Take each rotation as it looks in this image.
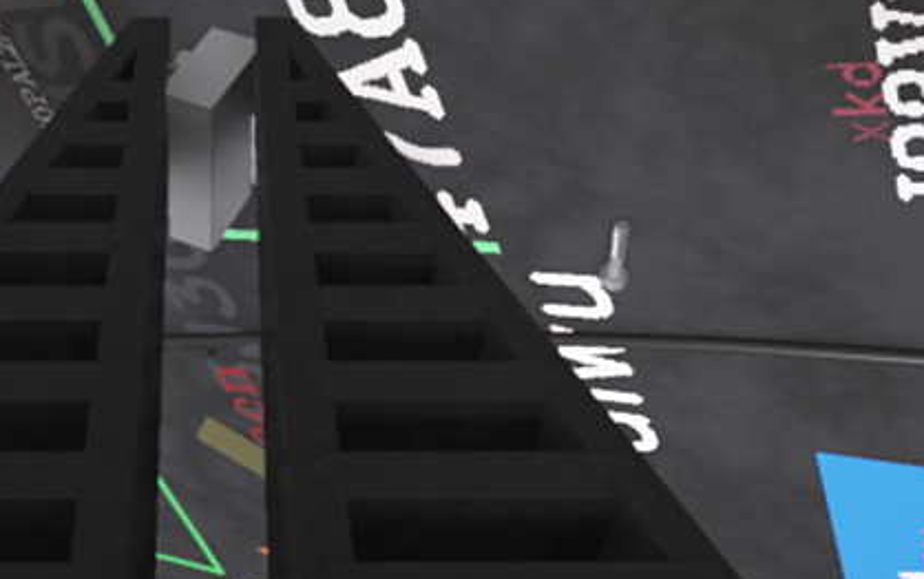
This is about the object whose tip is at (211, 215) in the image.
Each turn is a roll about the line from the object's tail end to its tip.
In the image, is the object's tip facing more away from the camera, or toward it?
away
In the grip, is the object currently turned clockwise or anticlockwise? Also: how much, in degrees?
clockwise, 26°
